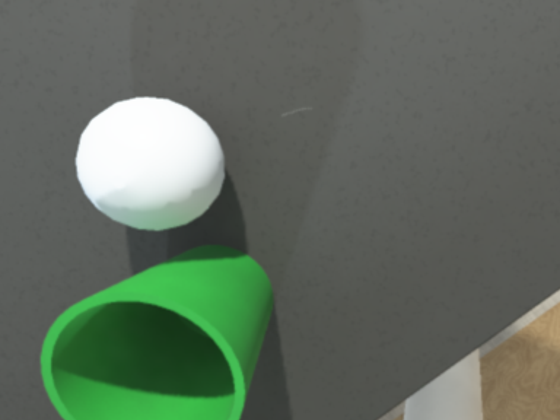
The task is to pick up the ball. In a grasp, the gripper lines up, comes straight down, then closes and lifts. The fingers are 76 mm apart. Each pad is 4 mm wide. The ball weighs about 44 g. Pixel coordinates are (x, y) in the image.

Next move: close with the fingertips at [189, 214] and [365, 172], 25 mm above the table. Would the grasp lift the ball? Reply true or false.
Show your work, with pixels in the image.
Way in: a finger hits the ball at [160, 221].
Answer: false
